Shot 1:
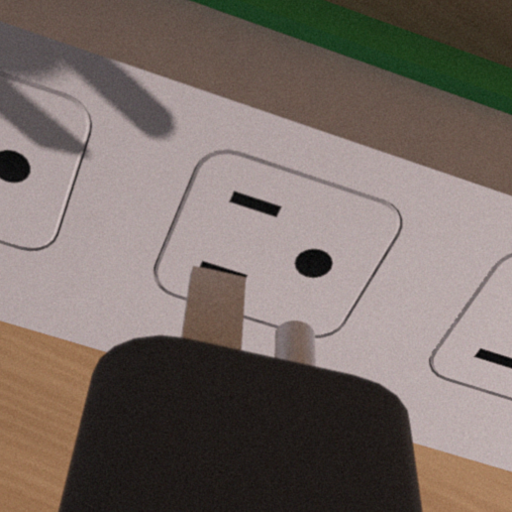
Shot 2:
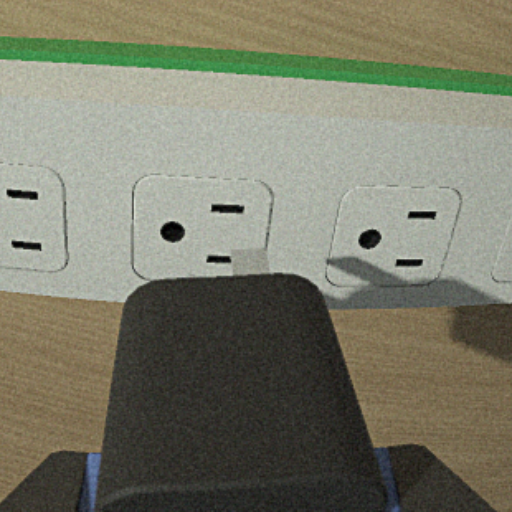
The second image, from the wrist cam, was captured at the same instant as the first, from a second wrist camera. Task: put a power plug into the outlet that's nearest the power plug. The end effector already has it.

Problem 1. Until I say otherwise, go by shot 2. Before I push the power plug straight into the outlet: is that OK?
No. Swing the power plug's back end 2.2° further from the camera, pivoting on its leading end. Turn it 6.3° clockwise, as seen from its back end. Shift the power plug 3.5 mm to the left and 1.0 mm nearer to the camera. Then guide it straight in.
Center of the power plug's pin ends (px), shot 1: x=247, y=321
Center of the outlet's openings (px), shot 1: x=273, y=250
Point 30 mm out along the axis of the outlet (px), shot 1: x=273, y=429
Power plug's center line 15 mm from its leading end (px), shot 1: x=241, y=424
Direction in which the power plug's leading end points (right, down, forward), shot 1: [0.08, -0.57, 0.82]
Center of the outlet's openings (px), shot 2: x=200, y=233
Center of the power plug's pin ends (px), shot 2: x=220, y=281
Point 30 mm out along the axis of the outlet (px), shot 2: x=202, y=328
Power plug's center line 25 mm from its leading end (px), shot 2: x=228, y=372
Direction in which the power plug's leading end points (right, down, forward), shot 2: [-0.06, -0.32, 0.95]
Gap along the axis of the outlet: 15.6 mm
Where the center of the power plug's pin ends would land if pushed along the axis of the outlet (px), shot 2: x=217, y=236
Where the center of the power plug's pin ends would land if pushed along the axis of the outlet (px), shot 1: x=250, y=239
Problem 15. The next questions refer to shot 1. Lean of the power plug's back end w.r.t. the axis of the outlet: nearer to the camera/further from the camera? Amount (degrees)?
2.1° further
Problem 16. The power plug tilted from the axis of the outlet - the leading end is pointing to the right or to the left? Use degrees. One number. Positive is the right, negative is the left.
0.9
